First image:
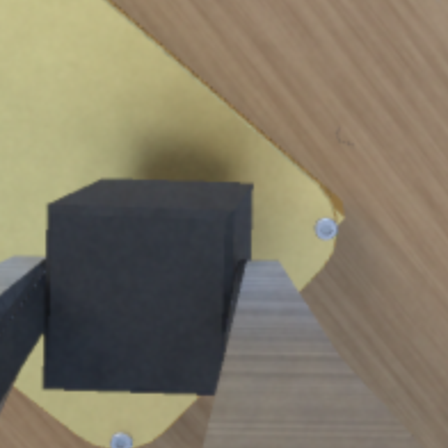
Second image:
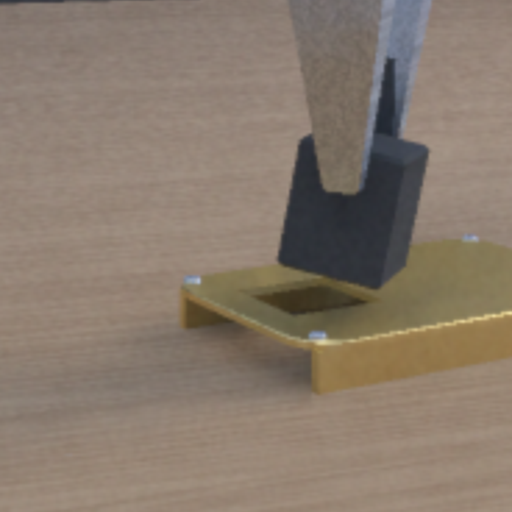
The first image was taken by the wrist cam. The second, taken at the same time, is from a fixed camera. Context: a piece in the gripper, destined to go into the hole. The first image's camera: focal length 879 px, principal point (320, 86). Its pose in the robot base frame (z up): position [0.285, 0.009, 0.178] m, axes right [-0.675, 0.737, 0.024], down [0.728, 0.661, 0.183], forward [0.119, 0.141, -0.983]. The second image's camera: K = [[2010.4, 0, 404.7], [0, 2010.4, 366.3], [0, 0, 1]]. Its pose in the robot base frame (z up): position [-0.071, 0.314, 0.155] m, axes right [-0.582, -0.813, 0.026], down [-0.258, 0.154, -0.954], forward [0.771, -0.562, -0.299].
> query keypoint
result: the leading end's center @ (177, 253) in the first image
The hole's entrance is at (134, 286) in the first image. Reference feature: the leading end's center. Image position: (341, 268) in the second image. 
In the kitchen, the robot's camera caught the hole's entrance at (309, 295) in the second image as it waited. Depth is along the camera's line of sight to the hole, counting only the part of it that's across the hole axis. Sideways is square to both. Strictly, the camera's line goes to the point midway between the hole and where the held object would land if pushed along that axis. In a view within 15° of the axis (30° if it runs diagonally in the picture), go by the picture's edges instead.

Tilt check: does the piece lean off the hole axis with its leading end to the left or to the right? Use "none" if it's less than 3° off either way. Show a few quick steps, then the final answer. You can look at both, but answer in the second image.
Leading end at (341, 268)
10 mm back along its center line: (348, 231)
If it were straight, that would be at (342, 230)
The difference has a component of 6.7 px to the right
At about 3.9 px/mm, that's 6.7 / 3.9 = 1.7 mm
Its tail end leans asin(1.7 / 10) = 10° that way, so its leading end points to the left
So: left
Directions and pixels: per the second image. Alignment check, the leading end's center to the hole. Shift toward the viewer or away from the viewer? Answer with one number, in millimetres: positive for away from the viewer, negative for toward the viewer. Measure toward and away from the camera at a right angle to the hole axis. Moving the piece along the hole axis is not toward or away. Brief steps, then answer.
The second image: leading end at (341, 268), hole at (309, 295)
The first image: leading end at (177, 253), hole at (134, 286)
Let g be the gap along the axis, d the offset away from the second image's camera, and s the offset to the right in the second image
s ≈ 8.2 mm
In the second image it looks 7.2 mm out along the axis: 0.96 g + 0.27 d = 7.2
In the first image it looks 4.7 mm across the axis (right is positive): -0.78 d - 0.63 s = 4.7
Solving: g = 11.1 mm, d = -12.6 mm
So: 12.6
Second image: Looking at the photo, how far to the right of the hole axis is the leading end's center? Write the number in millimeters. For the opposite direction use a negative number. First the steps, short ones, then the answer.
Leading end at (341, 268), hole at (309, 295)
Gap along the axis ≈ 11.0 mm
Pushed straight in, it lands at (340, 309)
Its miss has a component of 31.2 px to the right
Scale that way ≈ 3.82 px/mm
Offset = 31.2 / 3.82 = 8.2 mm
So: 8.2
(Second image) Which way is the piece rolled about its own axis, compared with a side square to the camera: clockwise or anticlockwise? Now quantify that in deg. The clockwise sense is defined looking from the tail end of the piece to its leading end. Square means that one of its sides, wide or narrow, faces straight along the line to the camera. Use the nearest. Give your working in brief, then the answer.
Across its leading end, its midline runs from (295, 256) to (387, 280)
Square to the camera, that would run from (293, 258) to (389, 277)
So it's rolled about 13° clockwise
So: clockwise, 13°
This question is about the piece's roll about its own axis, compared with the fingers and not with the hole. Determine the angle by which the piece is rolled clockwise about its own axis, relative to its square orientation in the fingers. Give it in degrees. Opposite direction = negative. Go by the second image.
0
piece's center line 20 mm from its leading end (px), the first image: (155, 279)
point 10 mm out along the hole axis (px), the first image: (124, 307)
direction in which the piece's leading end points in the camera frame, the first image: [0.01, -0.02, 1.00]
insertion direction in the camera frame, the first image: [-0.02, -0.18, 0.98]
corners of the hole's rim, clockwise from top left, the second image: (236, 290), (325, 276), (384, 300), (293, 315)
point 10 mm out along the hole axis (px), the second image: (310, 259)
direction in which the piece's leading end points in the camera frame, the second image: [-0.20, 0.94, 0.29]
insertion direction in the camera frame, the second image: [-0.03, 0.95, 0.30]
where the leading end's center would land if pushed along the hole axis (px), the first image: (184, 233)
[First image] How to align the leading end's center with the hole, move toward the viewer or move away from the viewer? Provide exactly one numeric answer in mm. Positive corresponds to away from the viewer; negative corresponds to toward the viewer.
14.1
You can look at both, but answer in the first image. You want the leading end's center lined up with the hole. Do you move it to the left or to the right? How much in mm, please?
left, 5.2 mm
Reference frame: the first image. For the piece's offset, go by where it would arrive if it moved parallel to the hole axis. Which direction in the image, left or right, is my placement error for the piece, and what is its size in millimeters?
Right, 5.2 mm
